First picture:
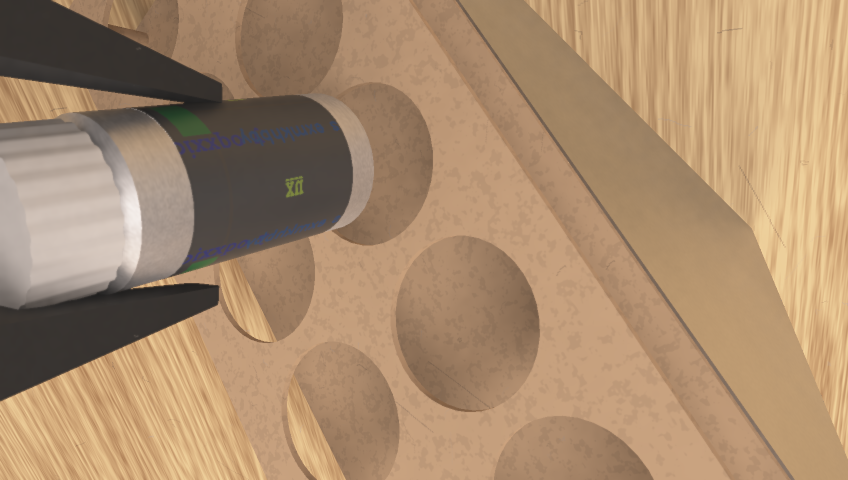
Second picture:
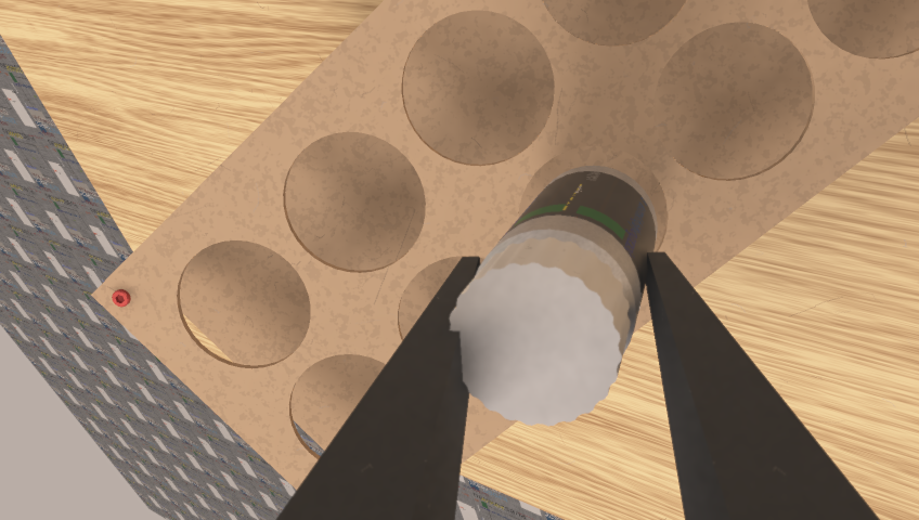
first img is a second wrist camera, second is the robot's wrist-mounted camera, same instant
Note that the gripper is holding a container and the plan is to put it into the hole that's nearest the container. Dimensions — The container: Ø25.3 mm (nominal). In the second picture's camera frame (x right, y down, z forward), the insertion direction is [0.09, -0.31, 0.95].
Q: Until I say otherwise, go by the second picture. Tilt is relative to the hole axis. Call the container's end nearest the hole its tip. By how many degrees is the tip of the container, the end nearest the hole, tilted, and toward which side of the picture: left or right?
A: 11° to the right
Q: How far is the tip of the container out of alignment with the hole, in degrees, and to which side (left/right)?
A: 11 degrees, right
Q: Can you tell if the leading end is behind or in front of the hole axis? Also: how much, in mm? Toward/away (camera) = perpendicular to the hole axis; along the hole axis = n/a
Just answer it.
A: In front, 1.5 mm
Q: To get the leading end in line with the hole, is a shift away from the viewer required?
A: Yes
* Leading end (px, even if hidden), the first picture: (328, 161)
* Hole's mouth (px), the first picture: (366, 164)
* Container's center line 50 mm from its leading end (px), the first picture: (80, 206)
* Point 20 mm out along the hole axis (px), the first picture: (293, 157)
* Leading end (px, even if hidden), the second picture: (594, 224)
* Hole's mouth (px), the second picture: (592, 219)
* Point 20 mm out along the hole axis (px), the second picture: (598, 246)
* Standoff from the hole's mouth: 9.4 mm
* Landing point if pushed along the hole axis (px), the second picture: (592, 212)
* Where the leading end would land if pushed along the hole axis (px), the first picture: (360, 164)
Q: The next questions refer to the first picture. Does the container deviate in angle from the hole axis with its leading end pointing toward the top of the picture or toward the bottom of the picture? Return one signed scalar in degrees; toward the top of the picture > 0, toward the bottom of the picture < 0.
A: 11
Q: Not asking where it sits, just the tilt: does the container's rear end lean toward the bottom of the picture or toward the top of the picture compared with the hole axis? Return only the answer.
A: Down
